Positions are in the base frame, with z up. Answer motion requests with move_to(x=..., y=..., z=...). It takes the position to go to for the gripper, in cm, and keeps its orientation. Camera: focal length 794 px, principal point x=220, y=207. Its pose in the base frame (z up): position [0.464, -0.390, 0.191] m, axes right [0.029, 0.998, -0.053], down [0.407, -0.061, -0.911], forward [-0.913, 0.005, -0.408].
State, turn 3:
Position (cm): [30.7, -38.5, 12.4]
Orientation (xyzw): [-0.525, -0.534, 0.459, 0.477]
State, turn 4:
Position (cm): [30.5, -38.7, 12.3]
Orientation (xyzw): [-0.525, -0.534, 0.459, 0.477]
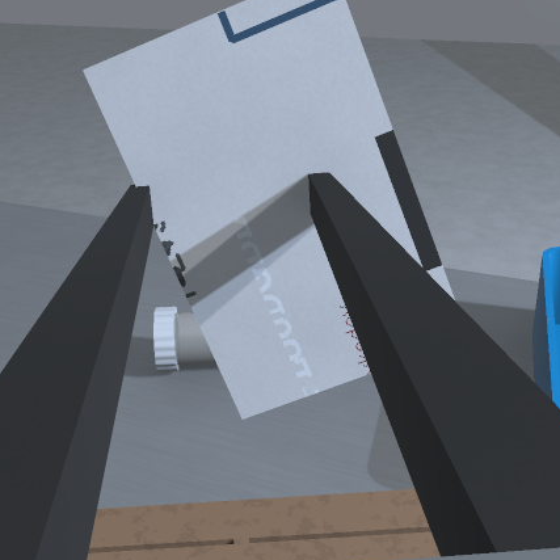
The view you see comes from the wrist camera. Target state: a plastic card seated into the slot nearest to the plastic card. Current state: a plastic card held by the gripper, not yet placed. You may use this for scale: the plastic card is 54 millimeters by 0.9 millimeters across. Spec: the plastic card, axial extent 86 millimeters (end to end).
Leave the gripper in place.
move_to(x=30.5, y=-38.7, z=12.3)
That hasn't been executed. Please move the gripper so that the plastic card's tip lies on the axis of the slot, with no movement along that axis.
move_to(x=30.7, y=-38.5, z=12.3)
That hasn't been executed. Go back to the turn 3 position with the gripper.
move_to(x=30.7, y=-38.5, z=12.4)
